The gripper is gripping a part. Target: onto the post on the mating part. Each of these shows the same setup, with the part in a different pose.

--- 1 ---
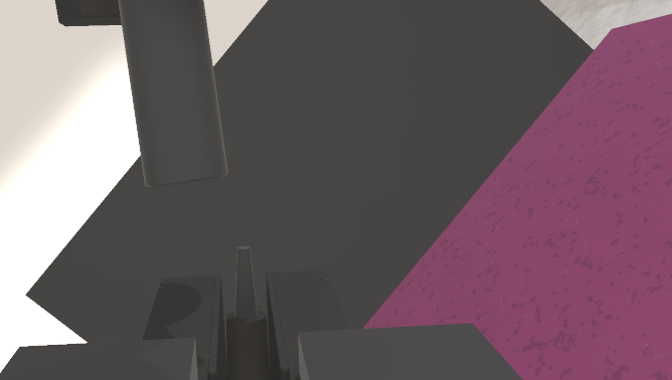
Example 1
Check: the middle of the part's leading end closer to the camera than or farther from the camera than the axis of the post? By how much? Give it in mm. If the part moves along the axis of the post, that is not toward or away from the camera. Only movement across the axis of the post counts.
closer, 6.4 mm

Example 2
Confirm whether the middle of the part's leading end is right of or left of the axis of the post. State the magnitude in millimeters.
left, 8.3 mm
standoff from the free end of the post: 11.7 mm

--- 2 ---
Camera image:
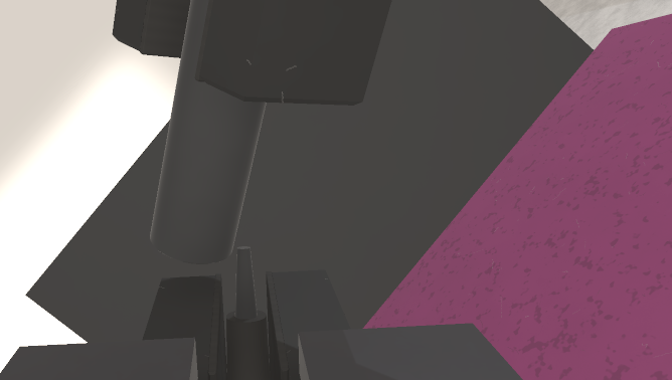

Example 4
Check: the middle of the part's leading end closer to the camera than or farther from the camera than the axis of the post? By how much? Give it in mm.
closer, 6.5 mm

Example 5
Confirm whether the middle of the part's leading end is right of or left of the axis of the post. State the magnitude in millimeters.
left, 8.0 mm
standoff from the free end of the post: 2.3 mm

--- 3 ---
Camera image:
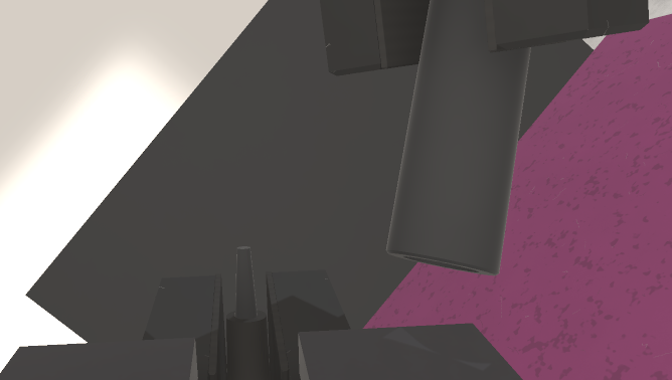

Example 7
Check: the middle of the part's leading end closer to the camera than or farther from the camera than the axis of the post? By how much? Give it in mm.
closer, 21.1 mm

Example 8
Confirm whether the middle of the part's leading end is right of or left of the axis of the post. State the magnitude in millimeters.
right, 26.1 mm
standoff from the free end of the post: 2.0 mm

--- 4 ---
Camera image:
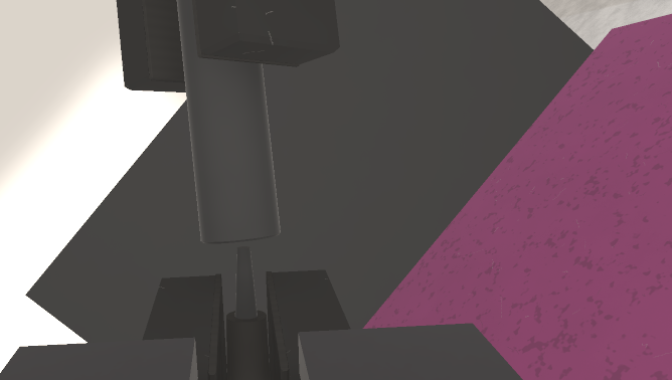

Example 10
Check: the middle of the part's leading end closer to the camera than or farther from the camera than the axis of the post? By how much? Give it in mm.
closer, 3.5 mm

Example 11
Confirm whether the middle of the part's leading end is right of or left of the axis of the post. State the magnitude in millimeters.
left, 0.3 mm
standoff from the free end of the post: 2.2 mm

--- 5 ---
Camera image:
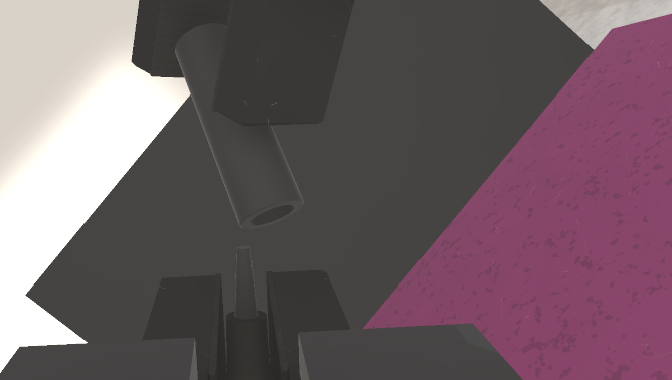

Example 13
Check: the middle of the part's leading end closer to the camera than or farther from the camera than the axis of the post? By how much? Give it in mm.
farther, 10.3 mm

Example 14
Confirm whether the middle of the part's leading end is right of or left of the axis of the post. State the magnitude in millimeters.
right, 5.1 mm
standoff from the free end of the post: 3.7 mm

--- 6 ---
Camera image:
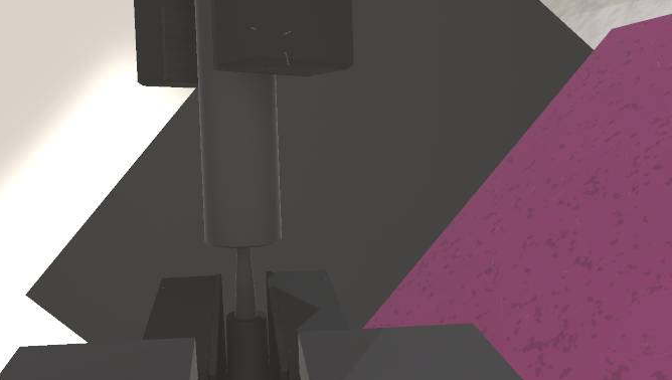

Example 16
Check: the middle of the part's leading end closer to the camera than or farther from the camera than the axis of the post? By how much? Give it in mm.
0.0 mm

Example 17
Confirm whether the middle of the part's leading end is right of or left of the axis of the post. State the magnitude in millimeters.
0.0 mm
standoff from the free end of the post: 1.1 mm
